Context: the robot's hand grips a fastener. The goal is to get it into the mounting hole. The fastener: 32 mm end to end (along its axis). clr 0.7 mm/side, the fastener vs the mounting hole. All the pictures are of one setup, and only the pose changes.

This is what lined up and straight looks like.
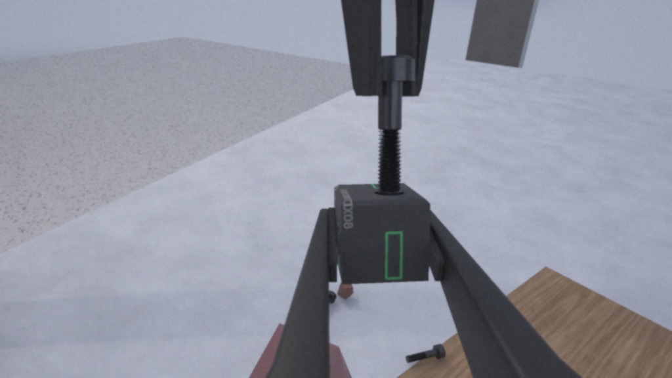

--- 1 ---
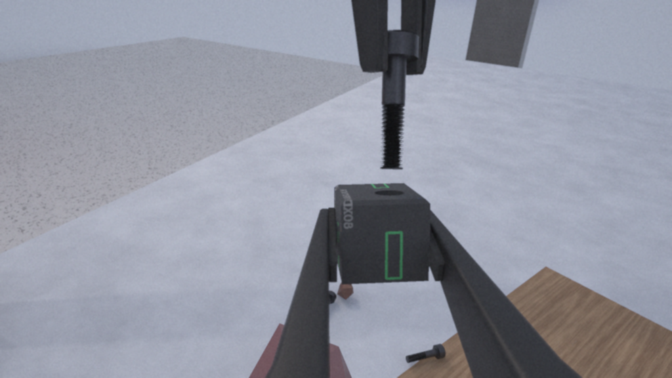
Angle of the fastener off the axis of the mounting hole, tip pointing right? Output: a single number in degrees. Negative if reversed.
-1.1
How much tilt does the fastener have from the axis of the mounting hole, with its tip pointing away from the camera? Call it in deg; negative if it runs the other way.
-6.5
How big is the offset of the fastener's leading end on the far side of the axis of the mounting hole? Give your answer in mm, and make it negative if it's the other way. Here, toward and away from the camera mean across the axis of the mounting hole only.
0.2
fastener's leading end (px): (391, 169)
